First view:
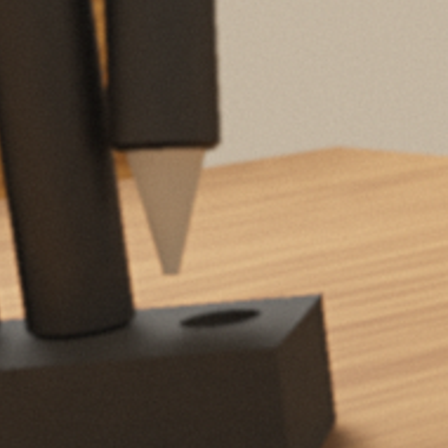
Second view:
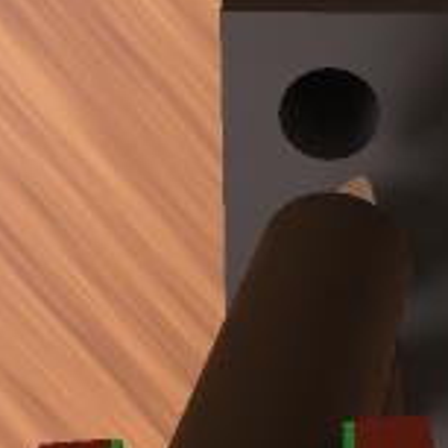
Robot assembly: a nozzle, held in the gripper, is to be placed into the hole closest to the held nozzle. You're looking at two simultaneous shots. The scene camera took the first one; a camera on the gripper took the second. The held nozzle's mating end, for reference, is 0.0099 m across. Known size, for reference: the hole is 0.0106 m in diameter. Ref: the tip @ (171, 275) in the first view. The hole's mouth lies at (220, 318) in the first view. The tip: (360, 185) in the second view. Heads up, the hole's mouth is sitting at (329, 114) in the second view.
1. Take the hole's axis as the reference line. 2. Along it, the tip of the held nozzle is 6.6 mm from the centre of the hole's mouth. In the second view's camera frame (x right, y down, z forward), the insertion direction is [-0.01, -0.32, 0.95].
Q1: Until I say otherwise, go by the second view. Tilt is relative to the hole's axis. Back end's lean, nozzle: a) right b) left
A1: b
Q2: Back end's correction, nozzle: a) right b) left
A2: a
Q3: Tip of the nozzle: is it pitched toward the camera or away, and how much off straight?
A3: Away, 3°
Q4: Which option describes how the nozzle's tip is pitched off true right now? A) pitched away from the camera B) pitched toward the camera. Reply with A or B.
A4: A
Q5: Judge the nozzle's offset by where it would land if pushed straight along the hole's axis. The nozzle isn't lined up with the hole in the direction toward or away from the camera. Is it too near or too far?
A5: Too far
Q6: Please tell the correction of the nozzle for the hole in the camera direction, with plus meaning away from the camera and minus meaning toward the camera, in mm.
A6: -5 mm
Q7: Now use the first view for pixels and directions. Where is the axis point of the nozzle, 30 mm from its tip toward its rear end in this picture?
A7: (161, 37)
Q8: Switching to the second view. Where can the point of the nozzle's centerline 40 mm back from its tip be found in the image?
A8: (286, 407)
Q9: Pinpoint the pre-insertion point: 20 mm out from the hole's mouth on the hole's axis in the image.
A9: (328, 208)
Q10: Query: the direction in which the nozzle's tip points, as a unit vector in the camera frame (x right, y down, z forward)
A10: [0.15, -0.28, 0.95]
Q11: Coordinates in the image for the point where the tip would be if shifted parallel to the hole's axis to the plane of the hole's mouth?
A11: (359, 155)
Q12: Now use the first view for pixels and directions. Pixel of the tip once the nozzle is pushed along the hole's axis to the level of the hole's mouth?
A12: (178, 326)
